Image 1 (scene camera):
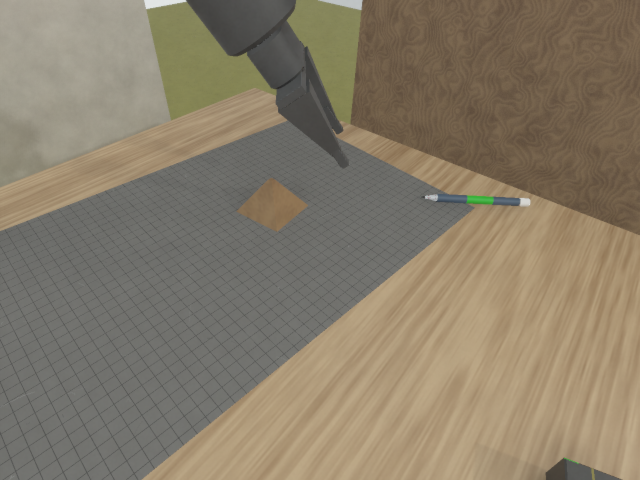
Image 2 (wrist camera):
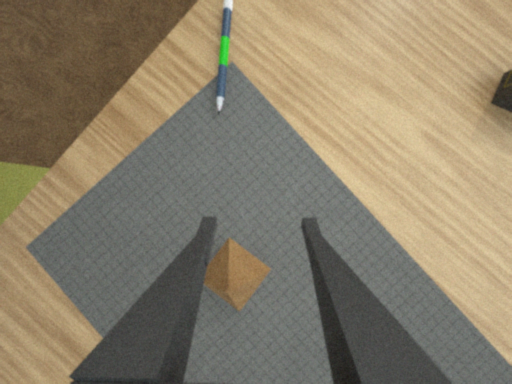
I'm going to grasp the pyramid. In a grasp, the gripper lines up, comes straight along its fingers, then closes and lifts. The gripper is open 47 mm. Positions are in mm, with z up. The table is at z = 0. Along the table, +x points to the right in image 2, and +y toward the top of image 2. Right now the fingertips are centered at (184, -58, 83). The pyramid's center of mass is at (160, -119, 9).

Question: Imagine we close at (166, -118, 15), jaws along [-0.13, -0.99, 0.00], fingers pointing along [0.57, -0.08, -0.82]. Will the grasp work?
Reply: No
